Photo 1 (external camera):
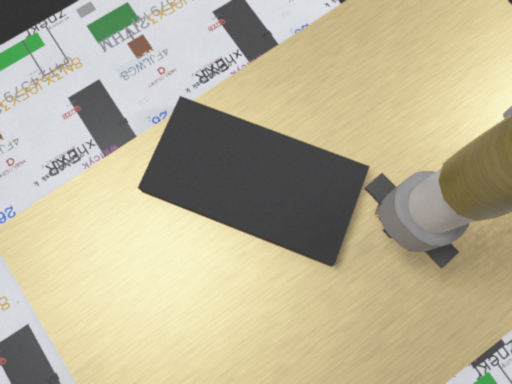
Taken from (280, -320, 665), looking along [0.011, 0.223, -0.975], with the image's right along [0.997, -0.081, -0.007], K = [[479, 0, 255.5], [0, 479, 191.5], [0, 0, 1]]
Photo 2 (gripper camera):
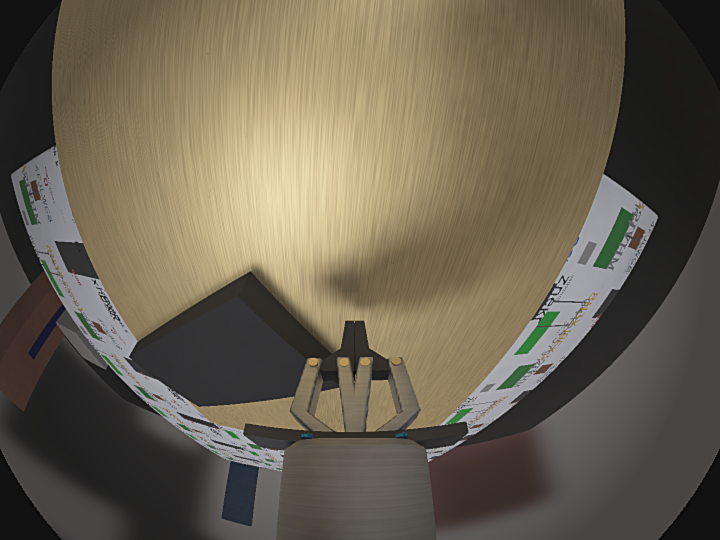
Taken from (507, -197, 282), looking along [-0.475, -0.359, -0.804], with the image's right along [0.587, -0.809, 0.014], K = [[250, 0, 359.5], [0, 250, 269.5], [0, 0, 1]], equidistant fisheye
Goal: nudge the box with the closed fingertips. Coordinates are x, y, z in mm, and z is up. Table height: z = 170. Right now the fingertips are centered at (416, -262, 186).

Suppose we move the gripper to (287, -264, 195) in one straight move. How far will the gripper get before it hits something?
About 37 mm
